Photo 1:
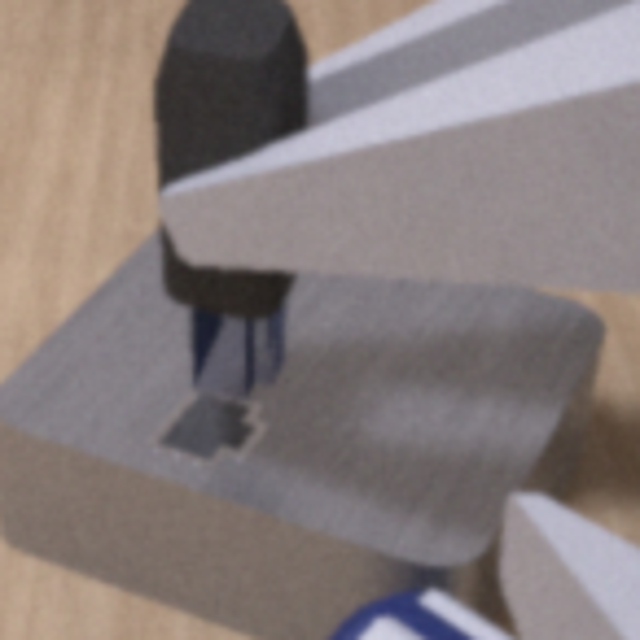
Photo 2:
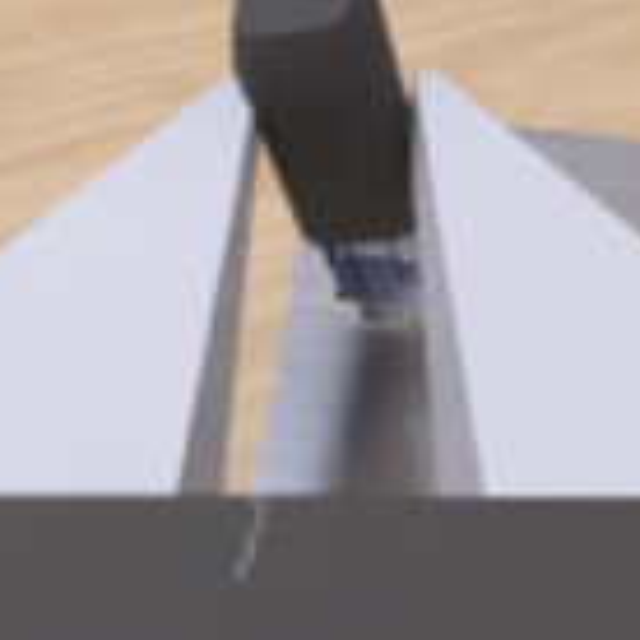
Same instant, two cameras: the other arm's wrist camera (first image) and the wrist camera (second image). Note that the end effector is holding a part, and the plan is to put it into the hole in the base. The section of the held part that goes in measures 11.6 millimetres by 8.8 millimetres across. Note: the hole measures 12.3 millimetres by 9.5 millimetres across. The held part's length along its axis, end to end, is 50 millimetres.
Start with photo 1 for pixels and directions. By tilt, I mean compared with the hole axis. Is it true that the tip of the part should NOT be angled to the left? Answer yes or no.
no
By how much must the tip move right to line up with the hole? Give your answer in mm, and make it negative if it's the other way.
-3.2
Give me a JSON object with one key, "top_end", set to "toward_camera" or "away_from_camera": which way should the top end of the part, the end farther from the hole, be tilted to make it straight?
{"top_end": "away_from_camera"}
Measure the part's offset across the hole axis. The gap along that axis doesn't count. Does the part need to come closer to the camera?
No.
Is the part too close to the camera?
Yes.
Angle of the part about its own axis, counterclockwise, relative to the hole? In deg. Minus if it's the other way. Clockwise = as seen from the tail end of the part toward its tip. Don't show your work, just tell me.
7.1
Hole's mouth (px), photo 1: [205, 425]
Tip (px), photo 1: [235, 363]
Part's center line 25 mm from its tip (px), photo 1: [233, 209]
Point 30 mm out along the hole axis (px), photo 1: [214, 218]
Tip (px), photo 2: [385, 260]
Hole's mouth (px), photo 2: [384, 281]
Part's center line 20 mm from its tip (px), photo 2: [353, 167]
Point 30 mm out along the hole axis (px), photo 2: [394, 141]
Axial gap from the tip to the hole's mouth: 10.6 mm
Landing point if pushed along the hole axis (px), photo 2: [382, 305]
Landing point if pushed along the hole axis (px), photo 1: [231, 433]
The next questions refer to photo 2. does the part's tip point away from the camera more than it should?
yes
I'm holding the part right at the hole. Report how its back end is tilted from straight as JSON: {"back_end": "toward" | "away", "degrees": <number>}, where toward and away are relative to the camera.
{"back_end": "toward", "degrees": 1.7}
